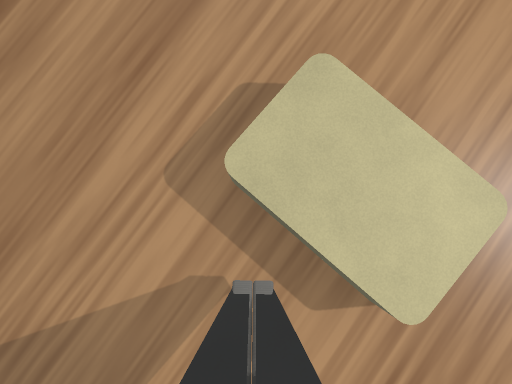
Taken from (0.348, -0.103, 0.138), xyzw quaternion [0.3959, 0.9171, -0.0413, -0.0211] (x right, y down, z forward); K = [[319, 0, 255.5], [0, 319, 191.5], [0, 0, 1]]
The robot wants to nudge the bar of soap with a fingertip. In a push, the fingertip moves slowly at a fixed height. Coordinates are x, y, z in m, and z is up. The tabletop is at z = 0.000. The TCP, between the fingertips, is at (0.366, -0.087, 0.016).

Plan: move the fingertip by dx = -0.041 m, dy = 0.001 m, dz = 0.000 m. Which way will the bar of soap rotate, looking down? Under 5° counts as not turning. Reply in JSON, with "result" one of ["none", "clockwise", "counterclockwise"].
{"result": "none"}

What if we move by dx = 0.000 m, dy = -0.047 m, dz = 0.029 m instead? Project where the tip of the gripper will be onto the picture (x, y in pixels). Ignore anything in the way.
(133, 194)

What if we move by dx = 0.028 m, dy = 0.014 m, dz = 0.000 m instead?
(229, 372)
